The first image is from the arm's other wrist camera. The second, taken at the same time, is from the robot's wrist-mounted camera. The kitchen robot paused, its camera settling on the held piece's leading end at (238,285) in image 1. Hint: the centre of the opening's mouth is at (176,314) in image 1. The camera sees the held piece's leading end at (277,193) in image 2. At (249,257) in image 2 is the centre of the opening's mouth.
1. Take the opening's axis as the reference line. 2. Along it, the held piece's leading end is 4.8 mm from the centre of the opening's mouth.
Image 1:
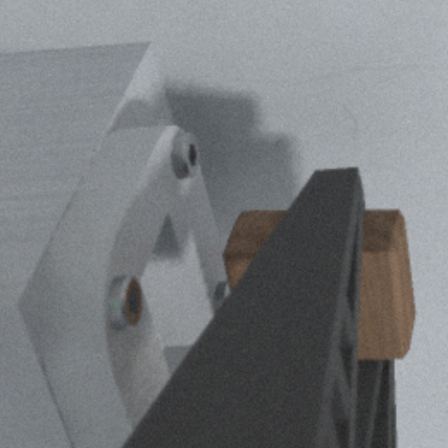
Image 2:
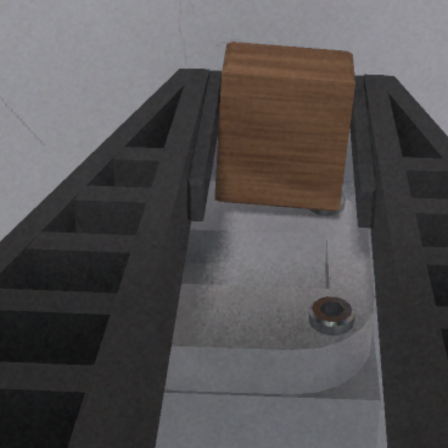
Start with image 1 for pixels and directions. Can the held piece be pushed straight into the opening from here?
No. Swing the held piece's back end 3.6° toward the top of the picture, pivoting on its leading end. Move the held piece 3 mm toward the bottom of the picture and 8 mm toward the viewer. Then slide it straight in.
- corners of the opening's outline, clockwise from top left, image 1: (168,211), (207,343), (184,418), (140,281)
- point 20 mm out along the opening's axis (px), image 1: (349,302)
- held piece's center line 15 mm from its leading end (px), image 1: (361,284)
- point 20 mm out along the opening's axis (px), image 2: (251,120)
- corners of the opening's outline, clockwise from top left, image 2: (175,229), (326,234), (329,288), (165,283)
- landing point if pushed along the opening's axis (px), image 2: (276,223)
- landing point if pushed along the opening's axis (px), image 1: (199,288)
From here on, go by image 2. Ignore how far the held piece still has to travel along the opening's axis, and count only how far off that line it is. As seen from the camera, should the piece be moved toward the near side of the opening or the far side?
near
